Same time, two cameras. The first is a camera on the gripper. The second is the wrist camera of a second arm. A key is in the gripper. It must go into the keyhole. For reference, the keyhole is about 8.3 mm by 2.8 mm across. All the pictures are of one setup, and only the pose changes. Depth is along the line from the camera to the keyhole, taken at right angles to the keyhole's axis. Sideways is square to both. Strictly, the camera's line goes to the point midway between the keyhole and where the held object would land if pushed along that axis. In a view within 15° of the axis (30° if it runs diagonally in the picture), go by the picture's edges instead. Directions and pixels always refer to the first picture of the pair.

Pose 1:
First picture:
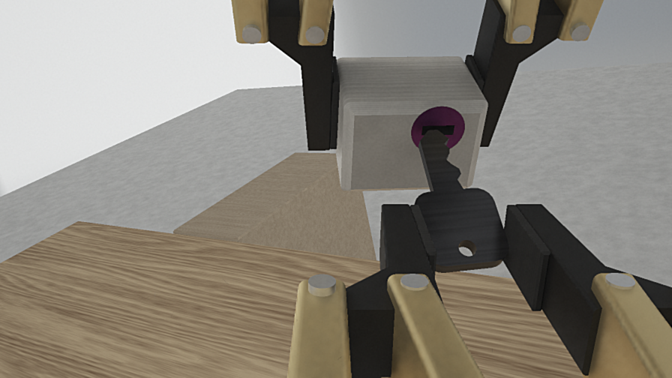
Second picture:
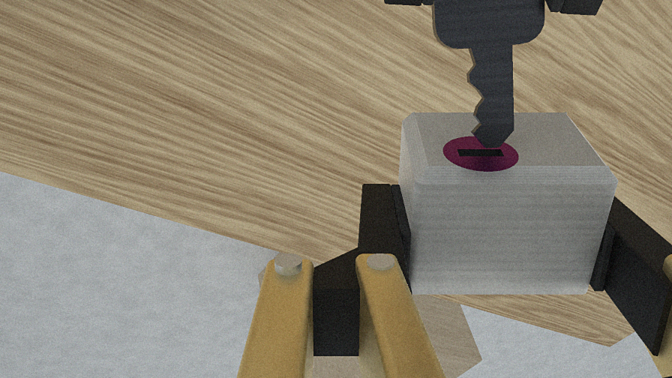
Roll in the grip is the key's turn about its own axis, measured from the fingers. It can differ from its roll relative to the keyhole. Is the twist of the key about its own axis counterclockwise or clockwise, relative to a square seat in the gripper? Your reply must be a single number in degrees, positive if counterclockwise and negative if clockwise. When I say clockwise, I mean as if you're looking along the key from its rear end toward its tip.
-2
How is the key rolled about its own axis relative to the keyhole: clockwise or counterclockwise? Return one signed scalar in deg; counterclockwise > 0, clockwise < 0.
0
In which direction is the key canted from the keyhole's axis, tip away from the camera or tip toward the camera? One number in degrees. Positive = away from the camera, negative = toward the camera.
-21
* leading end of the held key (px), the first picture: (431, 133)
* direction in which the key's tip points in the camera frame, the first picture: [-0.14, -0.84, 0.53]

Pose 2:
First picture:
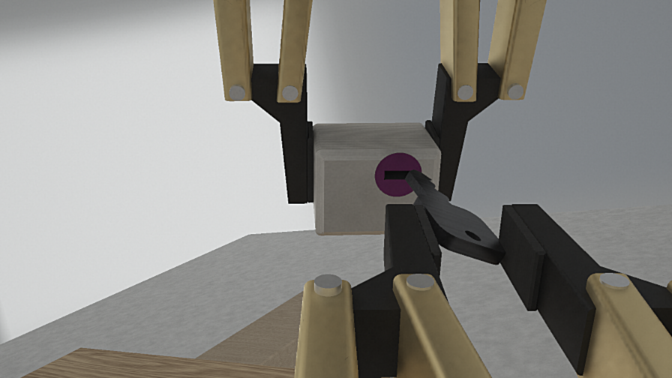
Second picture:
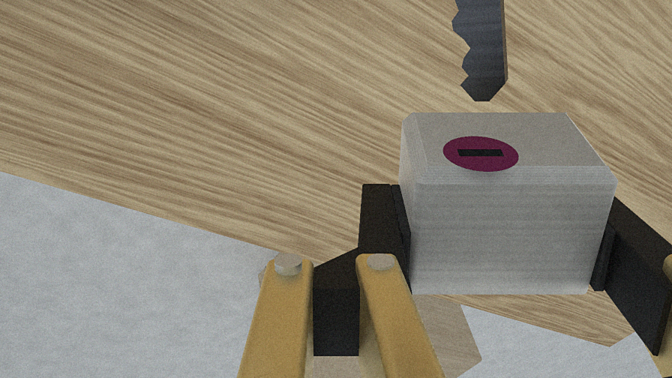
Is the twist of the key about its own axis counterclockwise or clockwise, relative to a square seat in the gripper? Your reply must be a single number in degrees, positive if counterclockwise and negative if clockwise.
-26
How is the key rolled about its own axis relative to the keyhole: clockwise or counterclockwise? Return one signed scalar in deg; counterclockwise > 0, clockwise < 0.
-25
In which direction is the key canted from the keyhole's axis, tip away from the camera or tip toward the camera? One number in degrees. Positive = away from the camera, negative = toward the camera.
-9
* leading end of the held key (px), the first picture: (415, 174)
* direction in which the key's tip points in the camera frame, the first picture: [-0.24, -0.46, 0.85]

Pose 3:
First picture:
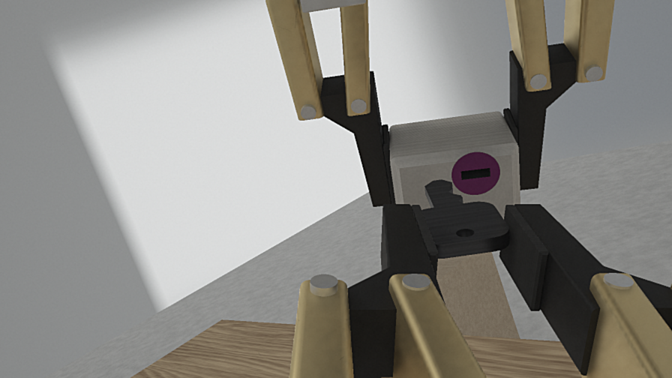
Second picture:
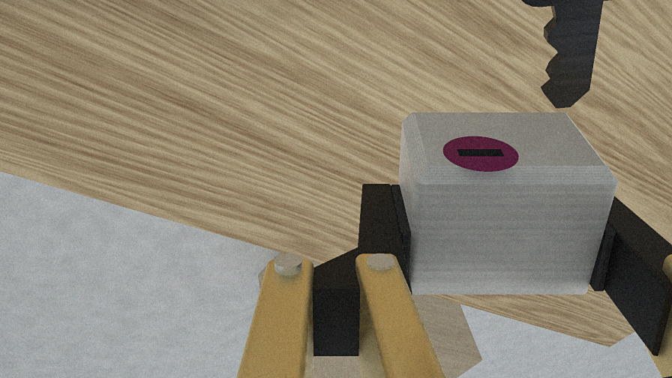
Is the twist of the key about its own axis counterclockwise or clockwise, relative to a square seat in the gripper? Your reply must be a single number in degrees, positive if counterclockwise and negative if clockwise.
9
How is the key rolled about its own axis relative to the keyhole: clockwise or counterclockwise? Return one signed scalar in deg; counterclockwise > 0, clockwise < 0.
-1
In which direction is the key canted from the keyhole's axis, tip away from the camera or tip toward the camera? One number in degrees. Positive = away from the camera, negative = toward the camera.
4
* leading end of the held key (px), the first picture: (437, 184)
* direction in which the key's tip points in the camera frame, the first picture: [-0.03, -0.37, 0.93]
